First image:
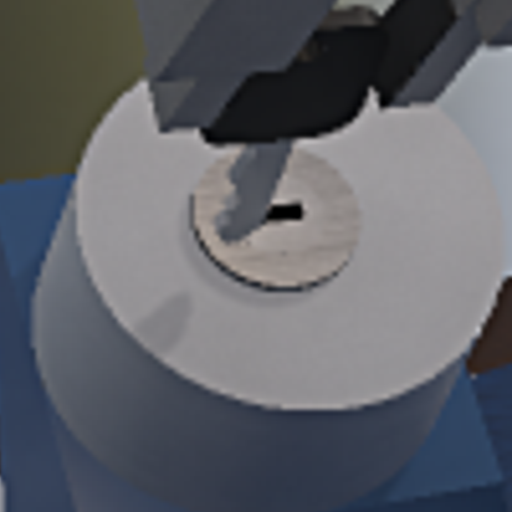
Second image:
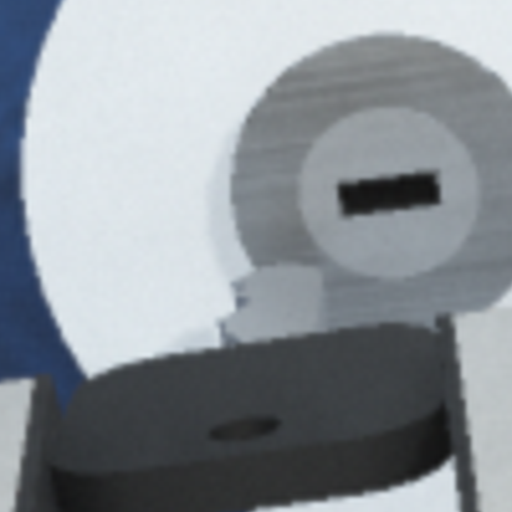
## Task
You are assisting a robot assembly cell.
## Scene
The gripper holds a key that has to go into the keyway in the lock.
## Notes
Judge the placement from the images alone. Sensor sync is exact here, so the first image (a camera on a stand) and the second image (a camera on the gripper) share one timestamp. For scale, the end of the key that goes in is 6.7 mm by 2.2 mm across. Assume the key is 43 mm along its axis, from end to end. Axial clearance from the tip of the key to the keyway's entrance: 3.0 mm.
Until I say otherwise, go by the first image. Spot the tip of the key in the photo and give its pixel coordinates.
(229, 237)
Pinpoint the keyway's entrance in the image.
(277, 213)
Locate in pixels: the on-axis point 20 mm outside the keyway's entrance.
(313, 130)
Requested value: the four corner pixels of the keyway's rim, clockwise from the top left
(249, 209), (300, 202), (306, 218), (254, 225)
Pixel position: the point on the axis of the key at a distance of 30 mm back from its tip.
(287, 88)
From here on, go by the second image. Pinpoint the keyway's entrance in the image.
(389, 193)
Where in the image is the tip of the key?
(276, 280)
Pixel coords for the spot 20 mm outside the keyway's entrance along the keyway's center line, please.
(381, 295)
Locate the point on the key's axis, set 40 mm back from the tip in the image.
(248, 462)
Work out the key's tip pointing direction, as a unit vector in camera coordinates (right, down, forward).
[0.10, -0.27, 0.96]
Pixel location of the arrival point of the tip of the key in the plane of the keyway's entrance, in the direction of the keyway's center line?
(279, 265)
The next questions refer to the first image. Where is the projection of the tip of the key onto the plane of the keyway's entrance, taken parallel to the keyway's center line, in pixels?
(224, 249)
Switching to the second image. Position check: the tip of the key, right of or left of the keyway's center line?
left
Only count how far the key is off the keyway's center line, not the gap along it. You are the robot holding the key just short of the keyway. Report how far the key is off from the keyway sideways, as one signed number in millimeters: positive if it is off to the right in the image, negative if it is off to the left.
-7.0 mm
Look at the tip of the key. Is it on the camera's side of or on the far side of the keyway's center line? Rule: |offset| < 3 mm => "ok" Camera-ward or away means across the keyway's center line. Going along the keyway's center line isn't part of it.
far side
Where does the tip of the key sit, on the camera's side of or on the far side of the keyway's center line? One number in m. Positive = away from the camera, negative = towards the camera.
0.0065
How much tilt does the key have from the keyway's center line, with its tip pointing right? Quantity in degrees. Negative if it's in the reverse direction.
-1.0
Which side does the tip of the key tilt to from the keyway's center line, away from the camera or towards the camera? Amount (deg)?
away, 6.6°
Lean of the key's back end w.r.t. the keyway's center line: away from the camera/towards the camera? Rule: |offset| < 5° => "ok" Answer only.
towards
